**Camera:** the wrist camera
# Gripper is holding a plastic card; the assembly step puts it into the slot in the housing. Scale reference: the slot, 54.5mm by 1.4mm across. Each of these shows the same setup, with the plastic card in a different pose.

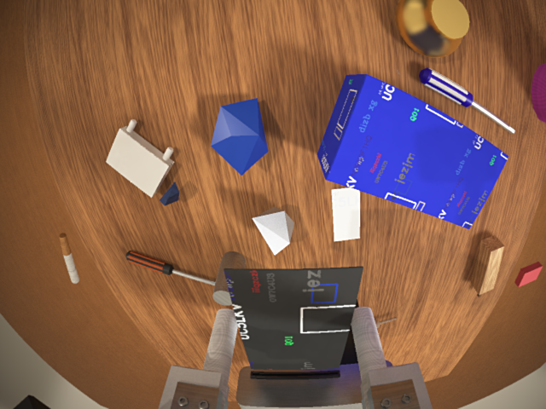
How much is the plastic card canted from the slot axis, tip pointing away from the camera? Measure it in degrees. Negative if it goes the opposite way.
0
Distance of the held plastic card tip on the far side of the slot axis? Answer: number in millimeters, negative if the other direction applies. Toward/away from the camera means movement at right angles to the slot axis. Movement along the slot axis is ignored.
0
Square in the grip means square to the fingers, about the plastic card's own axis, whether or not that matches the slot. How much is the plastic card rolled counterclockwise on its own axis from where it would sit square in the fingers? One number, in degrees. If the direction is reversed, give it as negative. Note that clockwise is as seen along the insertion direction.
0
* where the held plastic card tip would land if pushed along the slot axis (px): (295, 374)

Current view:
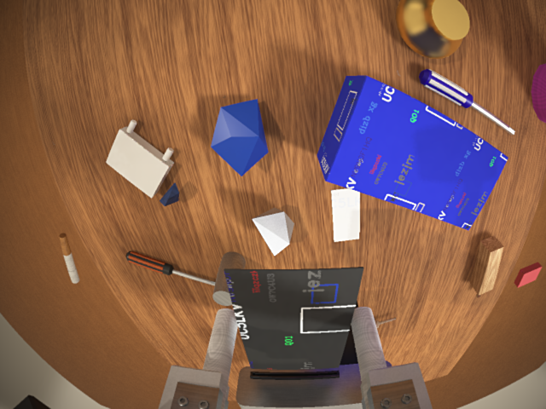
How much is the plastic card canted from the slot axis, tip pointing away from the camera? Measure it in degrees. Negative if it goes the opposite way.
0
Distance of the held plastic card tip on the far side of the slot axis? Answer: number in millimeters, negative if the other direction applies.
0
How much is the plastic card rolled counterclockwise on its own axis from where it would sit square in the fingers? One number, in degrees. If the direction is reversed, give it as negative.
0
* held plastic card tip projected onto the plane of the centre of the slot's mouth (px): (294, 375)

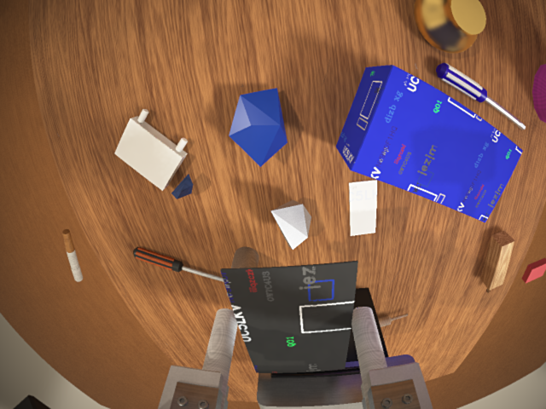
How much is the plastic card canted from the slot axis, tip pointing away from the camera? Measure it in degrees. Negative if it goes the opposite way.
-2
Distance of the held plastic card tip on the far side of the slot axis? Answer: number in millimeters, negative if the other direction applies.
-2
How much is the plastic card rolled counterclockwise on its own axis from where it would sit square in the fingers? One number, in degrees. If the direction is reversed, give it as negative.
0
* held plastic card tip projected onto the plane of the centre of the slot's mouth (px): (300, 373)

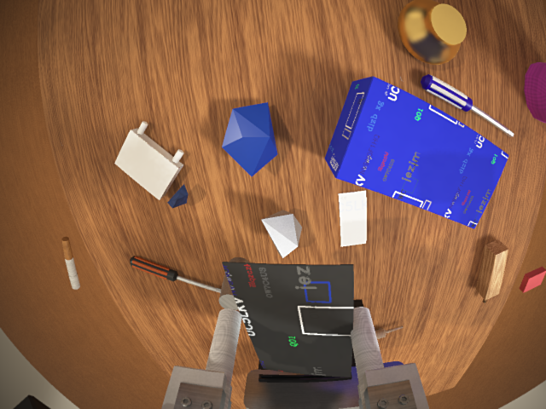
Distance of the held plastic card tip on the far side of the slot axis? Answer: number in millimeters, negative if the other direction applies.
0
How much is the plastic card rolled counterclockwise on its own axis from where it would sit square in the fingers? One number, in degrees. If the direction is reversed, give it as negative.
-13
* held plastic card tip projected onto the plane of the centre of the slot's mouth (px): (305, 377)
